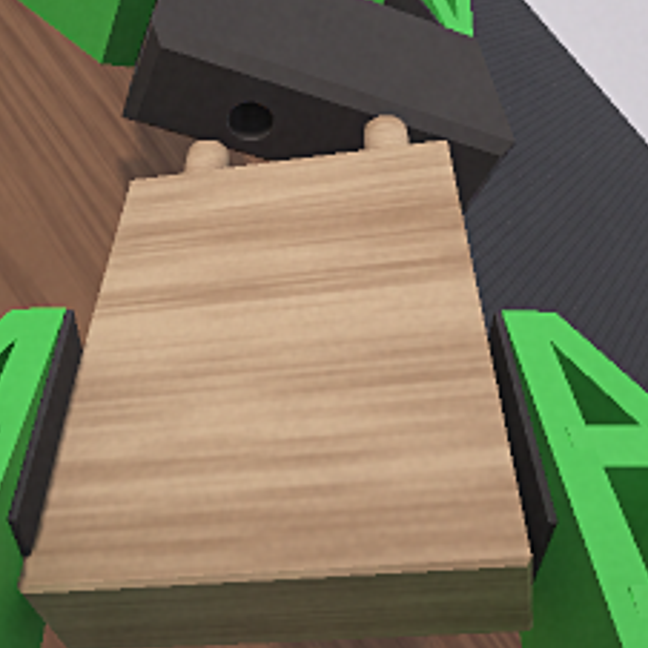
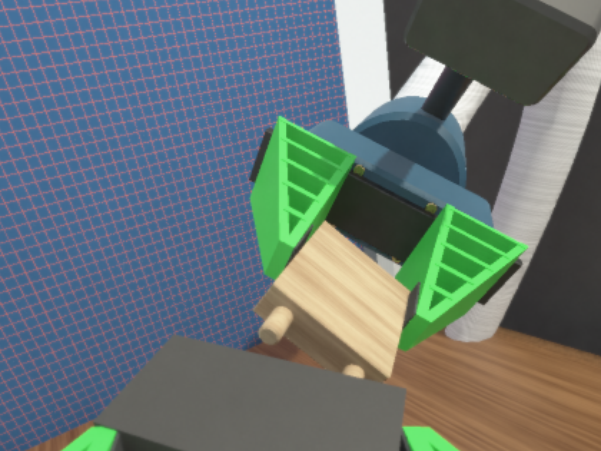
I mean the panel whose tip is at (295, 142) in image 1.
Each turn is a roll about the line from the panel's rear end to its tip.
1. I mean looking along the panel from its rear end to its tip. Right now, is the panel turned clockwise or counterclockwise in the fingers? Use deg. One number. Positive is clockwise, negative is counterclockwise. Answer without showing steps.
-11

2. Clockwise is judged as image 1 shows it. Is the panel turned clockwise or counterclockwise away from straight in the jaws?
counterclockwise

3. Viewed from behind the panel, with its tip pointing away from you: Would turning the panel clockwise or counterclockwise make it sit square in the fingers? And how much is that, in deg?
clockwise, 11°

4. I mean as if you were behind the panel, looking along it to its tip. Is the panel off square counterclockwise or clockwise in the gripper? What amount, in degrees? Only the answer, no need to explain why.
counterclockwise, 11°
